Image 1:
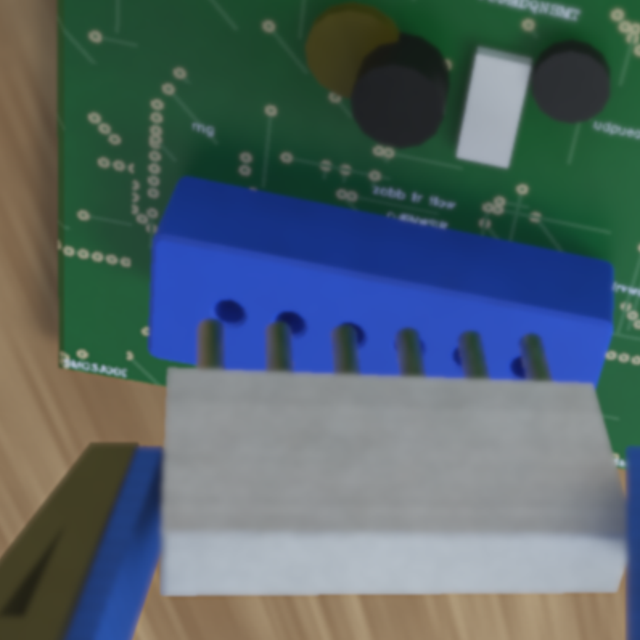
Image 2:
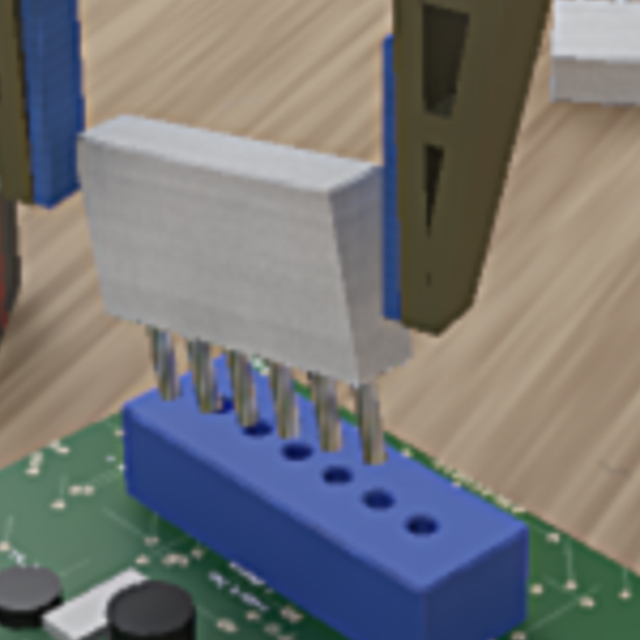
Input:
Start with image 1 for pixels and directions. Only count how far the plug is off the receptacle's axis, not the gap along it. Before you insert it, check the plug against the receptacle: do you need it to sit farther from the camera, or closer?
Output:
Farther
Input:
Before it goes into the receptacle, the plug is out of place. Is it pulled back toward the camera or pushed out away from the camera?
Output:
Pulled back
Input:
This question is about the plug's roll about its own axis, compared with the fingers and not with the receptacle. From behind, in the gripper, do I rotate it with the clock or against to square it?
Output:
against
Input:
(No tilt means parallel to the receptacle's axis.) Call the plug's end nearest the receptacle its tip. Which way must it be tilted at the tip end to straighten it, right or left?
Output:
right
